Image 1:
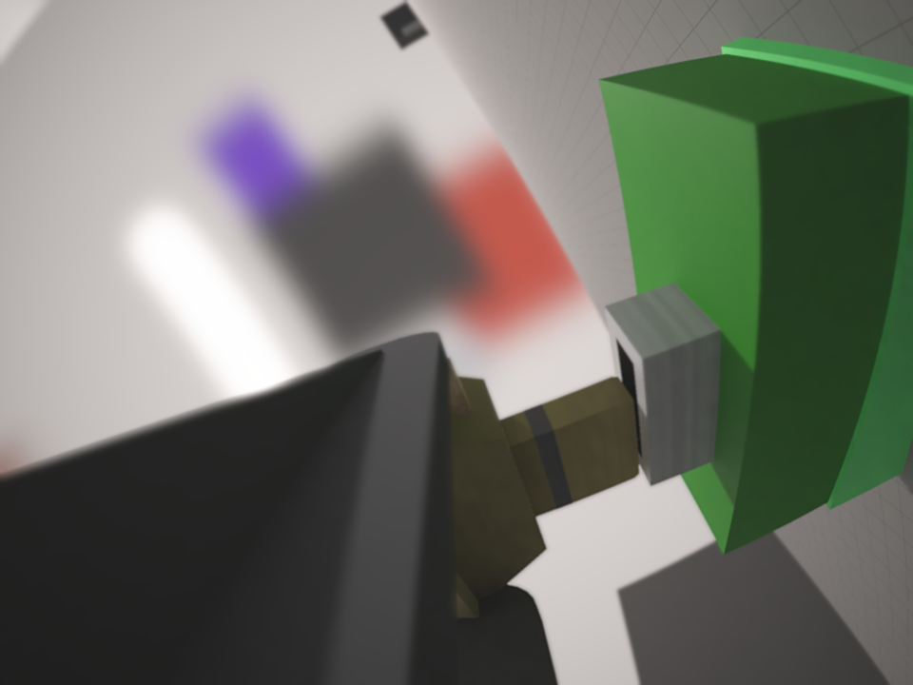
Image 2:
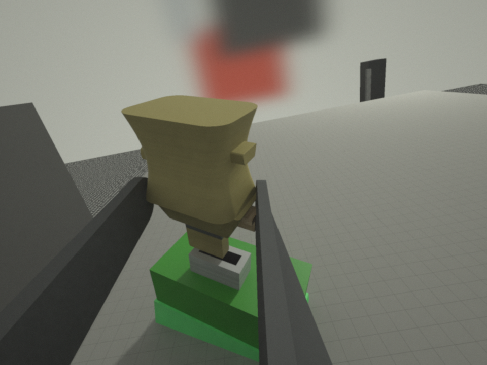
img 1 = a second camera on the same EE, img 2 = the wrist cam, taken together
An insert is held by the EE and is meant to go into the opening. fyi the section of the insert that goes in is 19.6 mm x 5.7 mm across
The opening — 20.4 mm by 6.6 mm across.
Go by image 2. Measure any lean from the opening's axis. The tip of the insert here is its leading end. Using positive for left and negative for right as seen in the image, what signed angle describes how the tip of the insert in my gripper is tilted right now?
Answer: -2°
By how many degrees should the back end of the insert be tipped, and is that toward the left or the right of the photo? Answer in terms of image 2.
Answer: 2°, toward the right.
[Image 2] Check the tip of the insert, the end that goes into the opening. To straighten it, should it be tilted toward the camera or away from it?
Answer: Toward the camera
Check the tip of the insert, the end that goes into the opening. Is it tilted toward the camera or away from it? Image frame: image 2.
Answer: Away from it
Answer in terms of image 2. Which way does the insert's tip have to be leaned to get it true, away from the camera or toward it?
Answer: Toward
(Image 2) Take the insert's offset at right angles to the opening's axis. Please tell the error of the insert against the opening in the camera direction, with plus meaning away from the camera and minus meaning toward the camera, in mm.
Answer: +3.9 mm
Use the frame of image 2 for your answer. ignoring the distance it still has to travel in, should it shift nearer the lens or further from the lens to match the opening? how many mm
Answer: nearer the lens, 3.9 mm
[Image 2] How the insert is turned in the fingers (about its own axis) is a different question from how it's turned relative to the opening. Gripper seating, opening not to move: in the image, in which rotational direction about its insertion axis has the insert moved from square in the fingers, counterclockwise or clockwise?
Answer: Clockwise
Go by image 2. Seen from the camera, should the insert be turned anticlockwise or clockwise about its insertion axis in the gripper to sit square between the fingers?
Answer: Anticlockwise
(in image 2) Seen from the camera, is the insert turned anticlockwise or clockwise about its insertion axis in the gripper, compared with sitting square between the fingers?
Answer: Clockwise
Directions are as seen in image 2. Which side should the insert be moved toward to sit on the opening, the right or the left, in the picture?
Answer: right
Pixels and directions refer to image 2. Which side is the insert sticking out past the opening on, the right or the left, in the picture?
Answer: left
